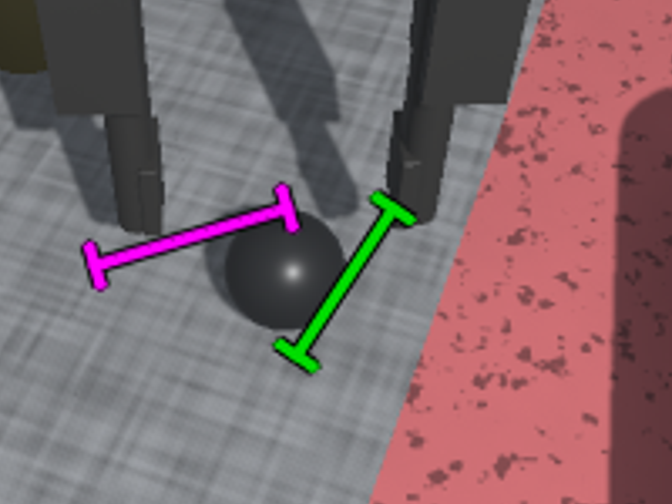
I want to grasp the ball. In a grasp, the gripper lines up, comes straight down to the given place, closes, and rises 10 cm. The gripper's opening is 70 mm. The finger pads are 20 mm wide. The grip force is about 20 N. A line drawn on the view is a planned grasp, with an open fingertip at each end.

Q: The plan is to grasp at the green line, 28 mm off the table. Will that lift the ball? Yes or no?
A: No
